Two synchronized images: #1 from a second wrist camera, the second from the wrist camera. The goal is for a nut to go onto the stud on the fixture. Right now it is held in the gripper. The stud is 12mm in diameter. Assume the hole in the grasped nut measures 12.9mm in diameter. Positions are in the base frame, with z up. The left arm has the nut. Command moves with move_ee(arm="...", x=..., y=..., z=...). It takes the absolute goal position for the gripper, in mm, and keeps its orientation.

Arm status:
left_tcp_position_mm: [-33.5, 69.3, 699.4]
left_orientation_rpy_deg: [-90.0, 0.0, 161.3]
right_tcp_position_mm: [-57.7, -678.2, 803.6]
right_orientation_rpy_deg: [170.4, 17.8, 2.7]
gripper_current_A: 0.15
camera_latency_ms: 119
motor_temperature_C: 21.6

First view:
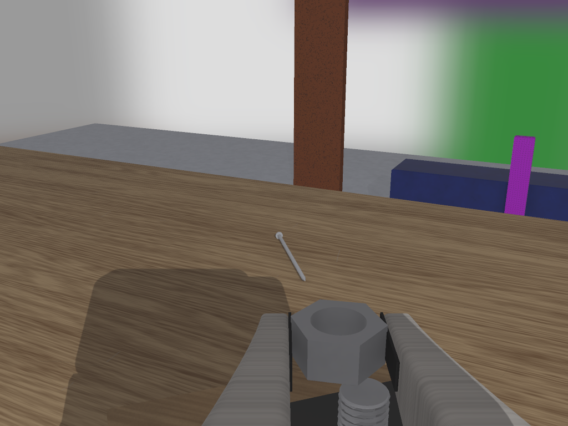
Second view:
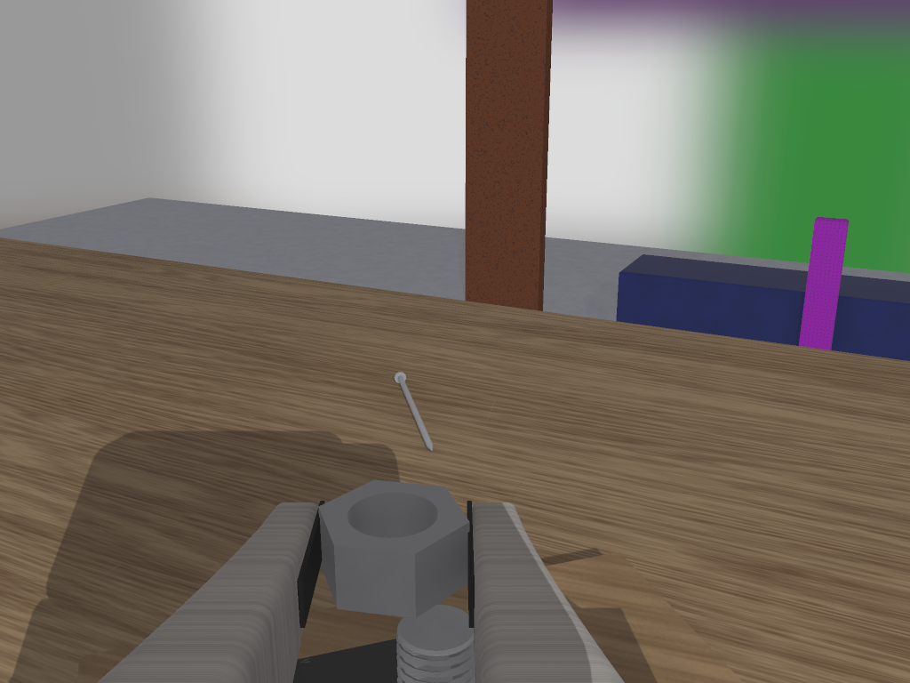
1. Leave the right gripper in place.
move_ee(arm="right", x=-57.7, y=-678.2, z=803.6)
